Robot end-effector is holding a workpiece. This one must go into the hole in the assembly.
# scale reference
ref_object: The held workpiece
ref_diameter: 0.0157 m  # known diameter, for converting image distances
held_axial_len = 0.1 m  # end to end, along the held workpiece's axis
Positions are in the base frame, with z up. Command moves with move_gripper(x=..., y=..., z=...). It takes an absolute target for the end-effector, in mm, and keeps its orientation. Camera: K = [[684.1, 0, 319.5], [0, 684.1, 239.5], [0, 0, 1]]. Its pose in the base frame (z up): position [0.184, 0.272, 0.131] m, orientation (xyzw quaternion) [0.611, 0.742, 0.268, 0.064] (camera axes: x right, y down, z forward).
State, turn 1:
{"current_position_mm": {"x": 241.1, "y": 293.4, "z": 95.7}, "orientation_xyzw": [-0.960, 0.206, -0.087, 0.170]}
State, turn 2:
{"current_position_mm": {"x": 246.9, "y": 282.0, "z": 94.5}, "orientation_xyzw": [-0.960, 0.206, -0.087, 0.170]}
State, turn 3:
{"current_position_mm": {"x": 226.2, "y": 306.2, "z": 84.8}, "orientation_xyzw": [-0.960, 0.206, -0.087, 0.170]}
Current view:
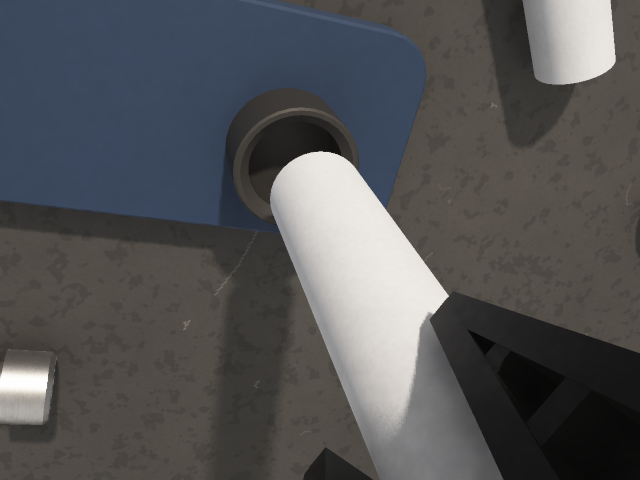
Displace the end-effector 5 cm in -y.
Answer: move_gripper(x=226.2, y=256.2, z=84.8)

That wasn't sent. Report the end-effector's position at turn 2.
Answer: {"x": 246.9, "y": 282.0, "z": 94.5}
